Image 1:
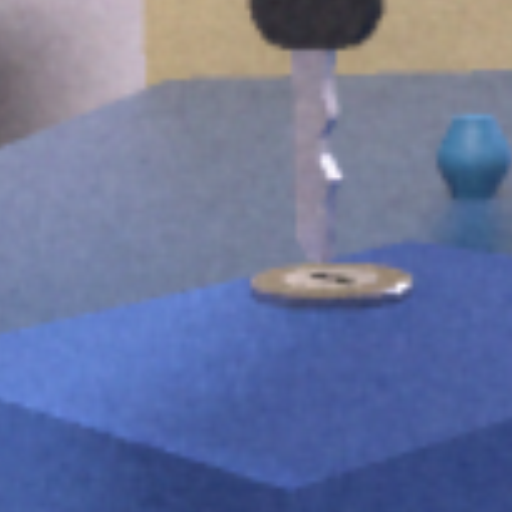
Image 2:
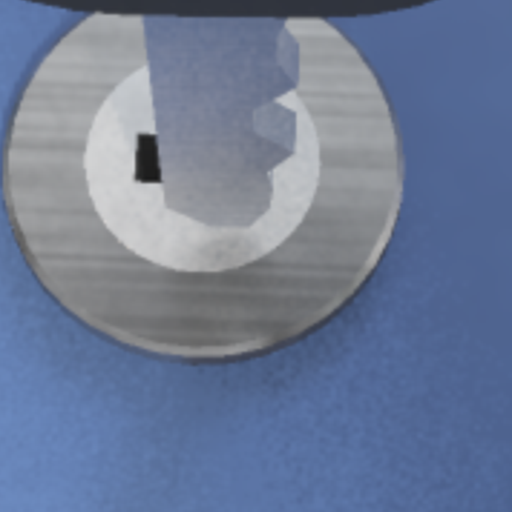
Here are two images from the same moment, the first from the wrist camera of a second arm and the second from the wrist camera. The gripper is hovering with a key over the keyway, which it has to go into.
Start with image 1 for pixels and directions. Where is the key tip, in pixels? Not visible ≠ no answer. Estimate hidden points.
(319, 260)

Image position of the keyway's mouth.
(330, 278)

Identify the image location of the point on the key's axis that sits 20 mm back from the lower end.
(316, 108)

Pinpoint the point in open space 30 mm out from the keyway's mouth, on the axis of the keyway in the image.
(326, 52)

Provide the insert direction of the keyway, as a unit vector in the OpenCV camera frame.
[0.07, 0.98, 0.21]

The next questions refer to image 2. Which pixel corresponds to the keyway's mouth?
(202, 160)

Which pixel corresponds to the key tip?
(230, 208)

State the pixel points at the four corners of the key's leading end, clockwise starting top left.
(212, 189), (249, 190), (248, 227), (211, 226)

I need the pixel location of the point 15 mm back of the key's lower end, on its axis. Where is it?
(226, 100)

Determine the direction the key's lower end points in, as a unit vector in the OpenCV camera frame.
[0.02, 0.25, 0.97]

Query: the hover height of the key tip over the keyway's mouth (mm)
3.2 mm

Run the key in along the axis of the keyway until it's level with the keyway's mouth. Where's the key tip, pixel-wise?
(230, 228)

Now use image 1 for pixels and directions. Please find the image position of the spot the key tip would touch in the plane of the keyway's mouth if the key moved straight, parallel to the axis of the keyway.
(320, 284)

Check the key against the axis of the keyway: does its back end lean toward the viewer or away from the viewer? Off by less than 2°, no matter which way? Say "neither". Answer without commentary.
neither

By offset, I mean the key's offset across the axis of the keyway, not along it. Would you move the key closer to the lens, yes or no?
No

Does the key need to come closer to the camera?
No.

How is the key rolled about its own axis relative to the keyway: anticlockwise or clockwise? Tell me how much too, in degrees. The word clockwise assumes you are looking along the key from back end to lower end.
anticlockwise, 1.4°

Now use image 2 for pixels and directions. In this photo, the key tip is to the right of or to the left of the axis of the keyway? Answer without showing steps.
right
